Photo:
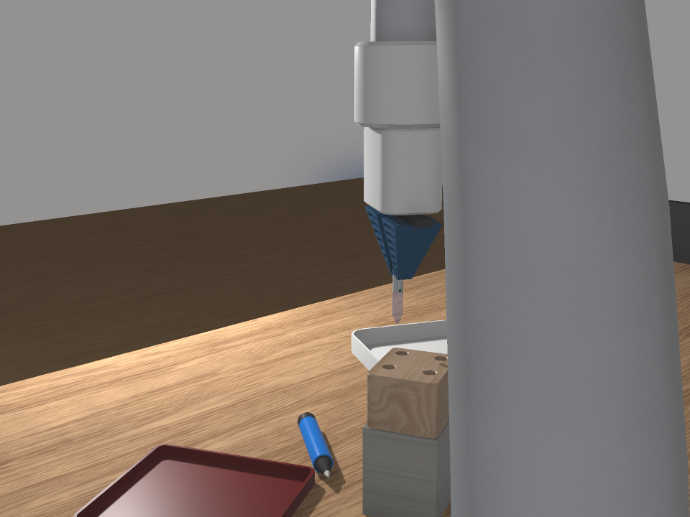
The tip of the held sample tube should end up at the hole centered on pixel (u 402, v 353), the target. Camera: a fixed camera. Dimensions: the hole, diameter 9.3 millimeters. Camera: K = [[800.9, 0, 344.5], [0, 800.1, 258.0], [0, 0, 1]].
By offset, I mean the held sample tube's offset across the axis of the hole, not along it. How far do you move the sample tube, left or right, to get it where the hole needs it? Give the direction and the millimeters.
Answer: 3.9 mm right
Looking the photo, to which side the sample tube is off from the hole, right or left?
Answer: Left
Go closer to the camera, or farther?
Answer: Closer.
